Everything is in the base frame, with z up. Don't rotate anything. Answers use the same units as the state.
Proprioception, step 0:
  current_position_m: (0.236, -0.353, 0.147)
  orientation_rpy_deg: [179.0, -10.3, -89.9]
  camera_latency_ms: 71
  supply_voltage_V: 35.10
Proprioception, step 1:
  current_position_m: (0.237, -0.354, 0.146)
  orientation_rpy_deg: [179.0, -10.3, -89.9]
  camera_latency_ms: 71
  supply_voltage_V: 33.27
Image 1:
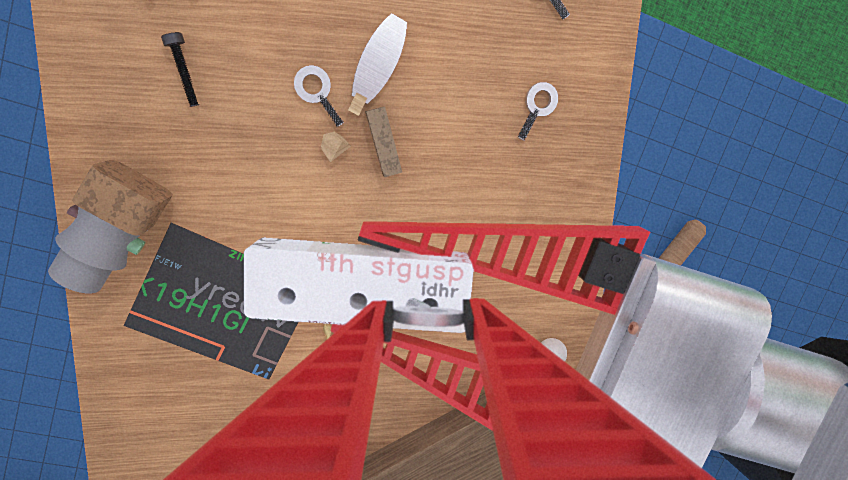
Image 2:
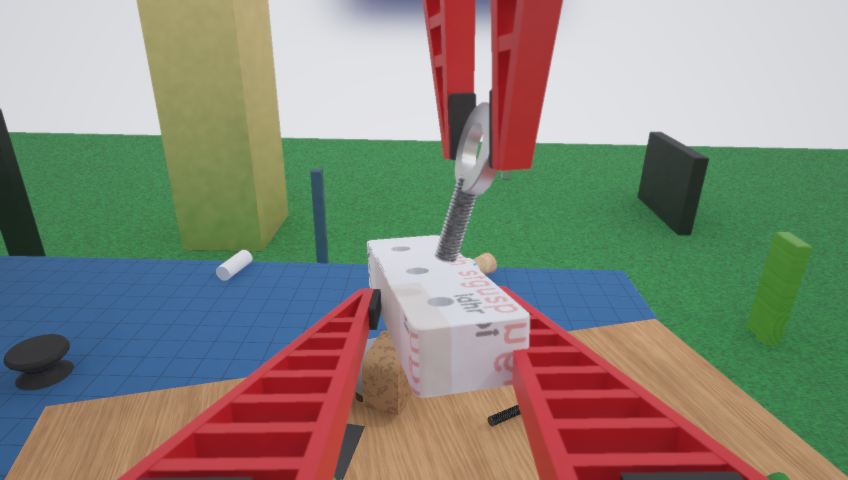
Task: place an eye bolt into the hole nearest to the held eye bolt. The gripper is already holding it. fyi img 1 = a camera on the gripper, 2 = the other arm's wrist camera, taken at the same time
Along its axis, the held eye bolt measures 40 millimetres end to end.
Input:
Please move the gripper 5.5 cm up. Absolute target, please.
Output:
(0.237, -0.354, 0.201)

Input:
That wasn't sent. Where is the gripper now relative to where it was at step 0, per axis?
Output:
(0.001, -0.001, -0.001)
